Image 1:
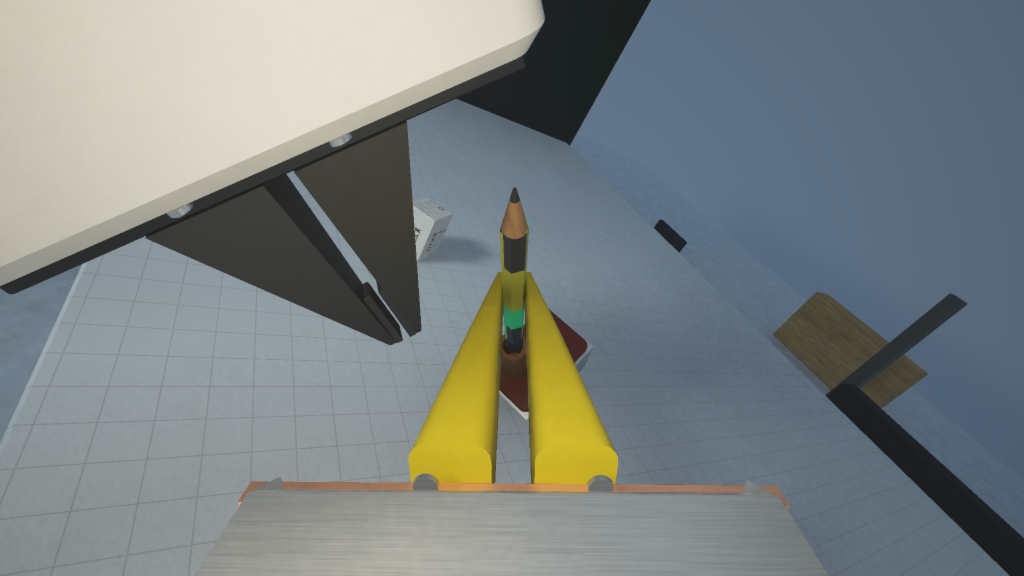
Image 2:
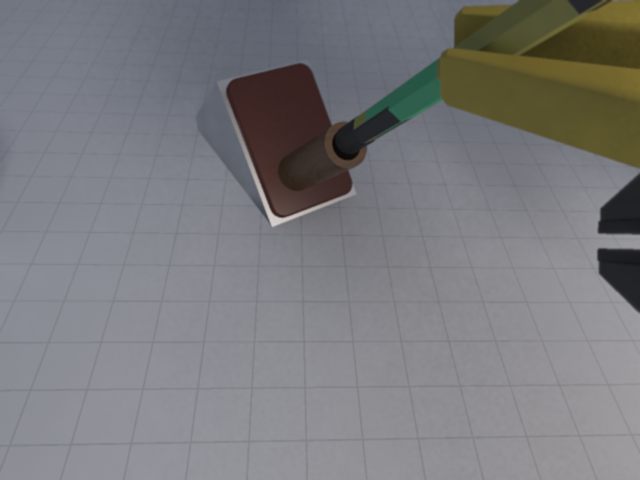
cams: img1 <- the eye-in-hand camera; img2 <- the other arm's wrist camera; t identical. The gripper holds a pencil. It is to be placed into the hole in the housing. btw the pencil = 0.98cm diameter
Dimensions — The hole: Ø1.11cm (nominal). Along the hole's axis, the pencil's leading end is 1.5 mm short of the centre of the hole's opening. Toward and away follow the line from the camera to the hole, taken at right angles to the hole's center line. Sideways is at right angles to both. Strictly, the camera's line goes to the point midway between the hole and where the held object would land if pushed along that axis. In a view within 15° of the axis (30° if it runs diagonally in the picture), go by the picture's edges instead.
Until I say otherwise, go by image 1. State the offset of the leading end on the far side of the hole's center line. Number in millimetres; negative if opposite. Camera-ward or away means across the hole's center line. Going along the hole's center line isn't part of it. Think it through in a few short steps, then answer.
Image 1: leading end at [513, 343], hole at [512, 345]
Image 2: leading end at [346, 141], hole at [346, 144]
Let g be the gap along the axis, d the offset away from image 1's camera, and s the offset to the right in image 1
s ≈ 0.8 mm
In image 1 it looks 1.2 mm out along the axis: 0.29 g + 0.96 d = 1.2
In image 2 it looks 0.8 mm out along the axis: 0.51 g - 0.57 d + 0.65 s = 0.8
Solving: g = 1.5 mm, d = 0.8 mm
Final answer: 0.8
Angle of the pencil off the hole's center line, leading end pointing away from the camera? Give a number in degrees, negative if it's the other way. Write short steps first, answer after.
If it were straight, the pencil would be seen about 17° from end-on
It's seen about 18° from end-on
Its back end leans 18 - 17 = 1° away from the camera, so its leading end points towards the camera
Final answer: -1
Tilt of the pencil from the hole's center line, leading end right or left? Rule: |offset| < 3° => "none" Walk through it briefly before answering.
Leading end at [513, 343]
50 mm back along its center line: [514, 307]
If it were straight, that would be at [510, 309]
The difference has a component of 3.9 px right
At about 2.25 px/mm, that's 3.9 / 2.25 = 1.7 mm
Its back end leans asin(1.7 / 50) = 2° that way, so its leading end points left
Final answer: none
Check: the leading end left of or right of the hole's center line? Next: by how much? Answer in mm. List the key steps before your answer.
Leading end at [513, 343], hole at [512, 345]
Gap along the axis ≈ 1.5 mm
Pushed straight in, it lands at [513, 344]
Its miss has a component of 1.4 px right
Scale that way ≈ 1.83 px/mm
Offset = 1.4 / 1.83 = 0.8 mm
Final answer: right, 0.8 mm
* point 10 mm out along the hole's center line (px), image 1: [512, 340]
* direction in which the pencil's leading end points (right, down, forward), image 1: [0.00, 0.43, 0.90]
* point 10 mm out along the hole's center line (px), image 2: [360, 137]
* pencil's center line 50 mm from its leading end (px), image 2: [435, 83]
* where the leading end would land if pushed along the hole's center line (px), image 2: [344, 142]
